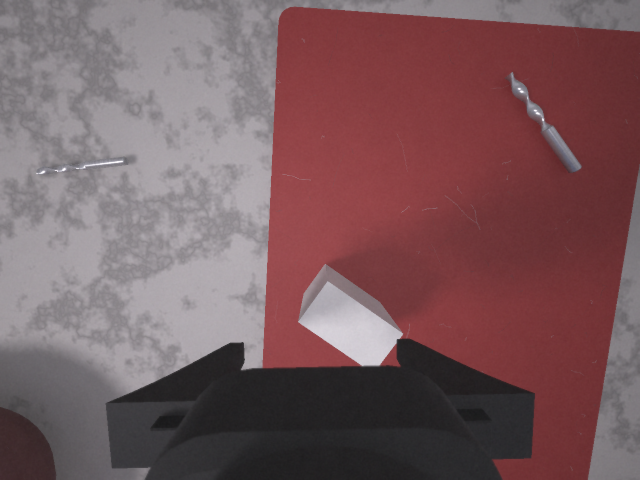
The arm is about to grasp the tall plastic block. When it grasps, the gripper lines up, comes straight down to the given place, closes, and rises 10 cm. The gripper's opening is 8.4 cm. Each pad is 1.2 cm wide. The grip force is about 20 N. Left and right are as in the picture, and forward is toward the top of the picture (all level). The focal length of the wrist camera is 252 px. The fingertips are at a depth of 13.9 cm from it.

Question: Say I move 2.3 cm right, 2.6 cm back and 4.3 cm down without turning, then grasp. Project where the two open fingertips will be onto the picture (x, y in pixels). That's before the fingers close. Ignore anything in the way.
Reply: [293, 355] and [408, 352]

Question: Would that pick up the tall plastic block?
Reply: No
